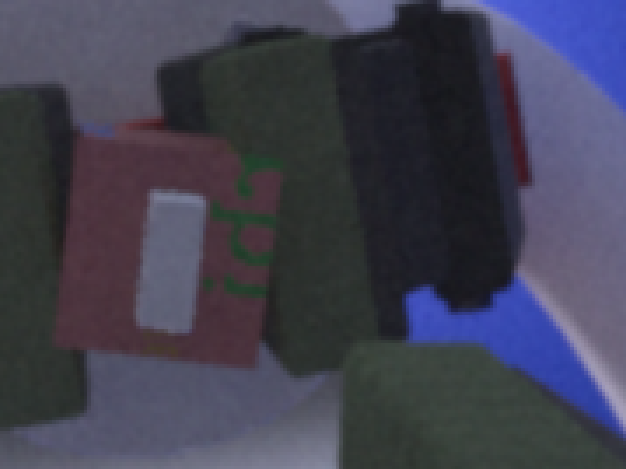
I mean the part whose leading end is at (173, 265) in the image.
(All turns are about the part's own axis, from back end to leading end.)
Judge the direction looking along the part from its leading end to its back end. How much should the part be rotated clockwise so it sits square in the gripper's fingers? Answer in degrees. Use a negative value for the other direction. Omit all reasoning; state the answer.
-17.2

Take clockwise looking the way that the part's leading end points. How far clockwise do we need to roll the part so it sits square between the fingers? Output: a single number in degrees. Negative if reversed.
+17.2

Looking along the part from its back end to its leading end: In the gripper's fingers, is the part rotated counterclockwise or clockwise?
Counterclockwise

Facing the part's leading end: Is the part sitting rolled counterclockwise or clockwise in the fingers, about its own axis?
Clockwise
